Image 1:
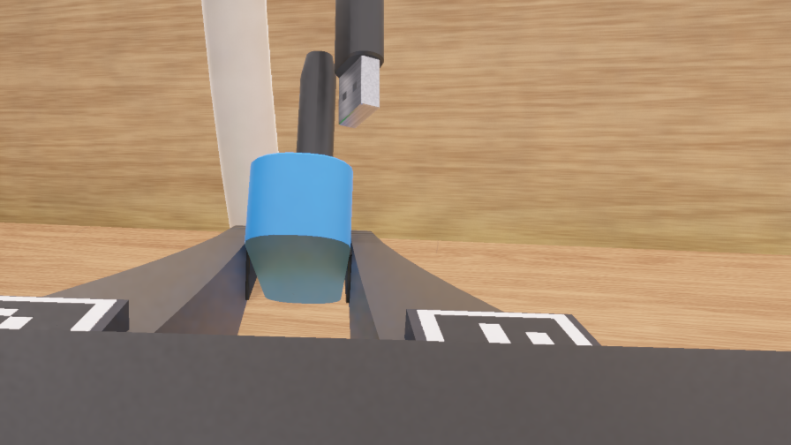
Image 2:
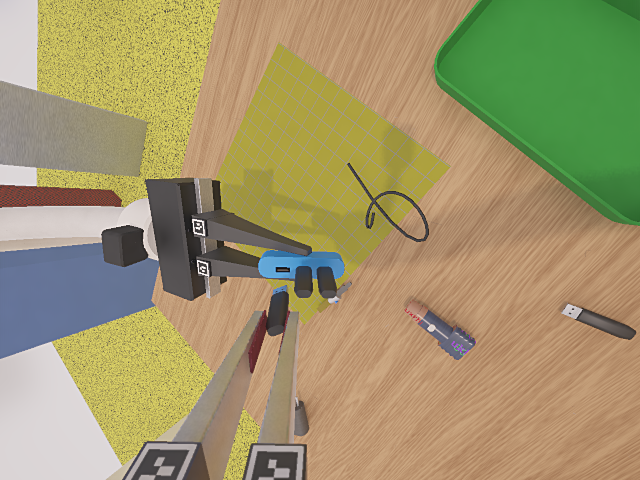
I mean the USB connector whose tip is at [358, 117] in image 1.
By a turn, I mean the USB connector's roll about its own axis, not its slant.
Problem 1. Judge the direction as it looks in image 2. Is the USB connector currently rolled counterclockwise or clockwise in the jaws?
Counterclockwise
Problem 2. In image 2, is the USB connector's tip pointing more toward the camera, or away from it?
Away
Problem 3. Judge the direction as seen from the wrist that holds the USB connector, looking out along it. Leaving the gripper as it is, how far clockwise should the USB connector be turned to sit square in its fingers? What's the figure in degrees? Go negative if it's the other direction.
21
